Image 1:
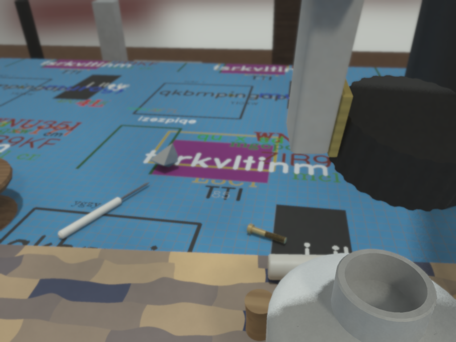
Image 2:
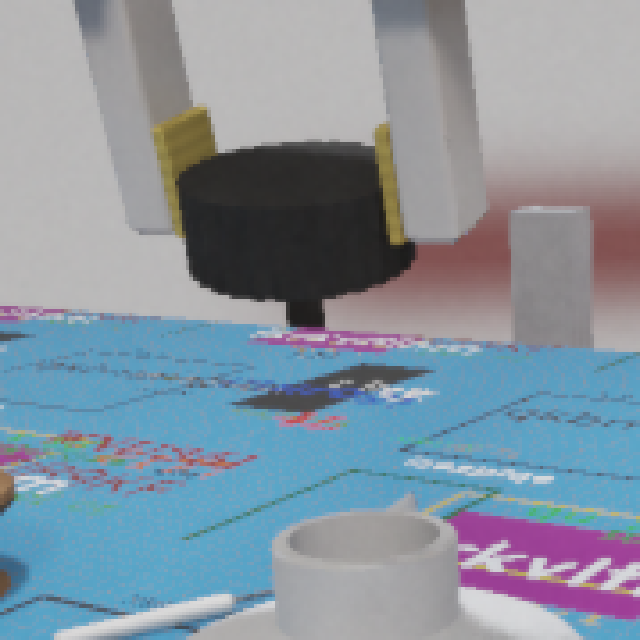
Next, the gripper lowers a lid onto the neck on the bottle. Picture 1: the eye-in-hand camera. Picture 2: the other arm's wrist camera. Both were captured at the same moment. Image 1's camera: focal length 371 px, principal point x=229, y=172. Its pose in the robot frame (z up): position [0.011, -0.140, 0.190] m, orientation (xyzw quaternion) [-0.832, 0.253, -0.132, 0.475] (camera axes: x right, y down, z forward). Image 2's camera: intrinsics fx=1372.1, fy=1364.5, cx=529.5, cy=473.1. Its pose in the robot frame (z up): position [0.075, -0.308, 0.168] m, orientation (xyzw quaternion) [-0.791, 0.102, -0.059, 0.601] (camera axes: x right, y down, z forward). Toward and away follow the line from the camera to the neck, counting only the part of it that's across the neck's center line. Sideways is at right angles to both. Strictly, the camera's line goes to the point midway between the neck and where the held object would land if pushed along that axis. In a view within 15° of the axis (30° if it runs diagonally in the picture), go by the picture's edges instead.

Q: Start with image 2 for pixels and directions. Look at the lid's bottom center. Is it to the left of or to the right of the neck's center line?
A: left
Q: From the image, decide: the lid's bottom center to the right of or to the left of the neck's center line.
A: left
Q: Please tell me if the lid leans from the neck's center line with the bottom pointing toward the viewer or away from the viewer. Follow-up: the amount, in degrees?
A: away, 13 deg
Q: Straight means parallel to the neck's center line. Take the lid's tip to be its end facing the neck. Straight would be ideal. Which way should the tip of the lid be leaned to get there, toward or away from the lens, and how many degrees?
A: Toward the lens, 13°
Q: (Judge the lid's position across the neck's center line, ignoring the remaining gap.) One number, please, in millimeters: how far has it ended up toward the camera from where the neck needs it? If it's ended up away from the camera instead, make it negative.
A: -1.8 mm
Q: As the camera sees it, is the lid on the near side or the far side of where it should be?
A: the far side
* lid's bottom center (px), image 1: x=395, y=159
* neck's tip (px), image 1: x=384, y=280
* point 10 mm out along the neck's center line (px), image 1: x=391, y=256
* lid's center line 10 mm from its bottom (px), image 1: x=411, y=126
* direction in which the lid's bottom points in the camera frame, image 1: [-0.07, 0.73, 0.68]
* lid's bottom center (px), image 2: x=303, y=260
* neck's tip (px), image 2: x=364, y=535
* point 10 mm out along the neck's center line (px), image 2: x=360, y=476
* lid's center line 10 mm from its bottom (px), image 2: x=297, y=197
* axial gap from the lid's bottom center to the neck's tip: 44.7 mm
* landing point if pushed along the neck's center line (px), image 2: x=323, y=535
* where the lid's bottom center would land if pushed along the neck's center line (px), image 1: x=365, y=284
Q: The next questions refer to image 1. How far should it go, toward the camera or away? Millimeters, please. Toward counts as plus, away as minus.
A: -4.4 mm
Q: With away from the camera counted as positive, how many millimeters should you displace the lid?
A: 4.4 mm
